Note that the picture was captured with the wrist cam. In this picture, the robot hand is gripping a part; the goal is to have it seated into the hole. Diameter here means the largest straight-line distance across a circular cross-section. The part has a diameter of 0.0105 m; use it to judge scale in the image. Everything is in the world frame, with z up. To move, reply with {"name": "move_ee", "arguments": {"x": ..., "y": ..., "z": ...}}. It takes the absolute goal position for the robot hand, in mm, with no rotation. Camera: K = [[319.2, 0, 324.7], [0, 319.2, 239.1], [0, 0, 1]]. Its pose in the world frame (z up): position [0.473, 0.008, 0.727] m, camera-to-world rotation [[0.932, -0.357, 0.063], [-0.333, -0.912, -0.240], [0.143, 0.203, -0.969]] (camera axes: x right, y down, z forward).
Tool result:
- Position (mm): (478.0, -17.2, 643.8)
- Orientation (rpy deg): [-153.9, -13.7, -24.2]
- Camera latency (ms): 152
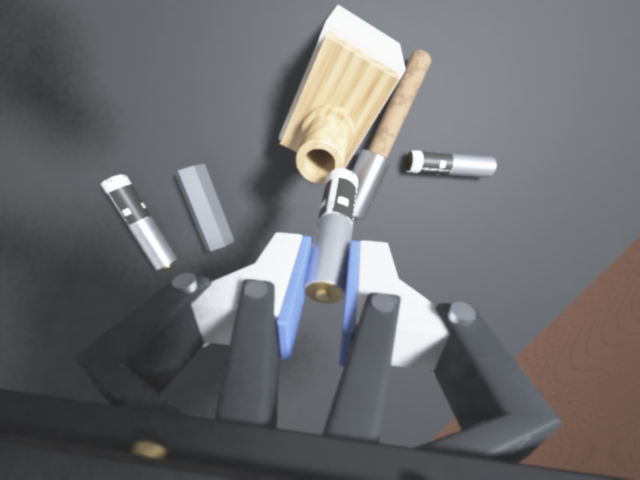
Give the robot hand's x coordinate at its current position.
478.0
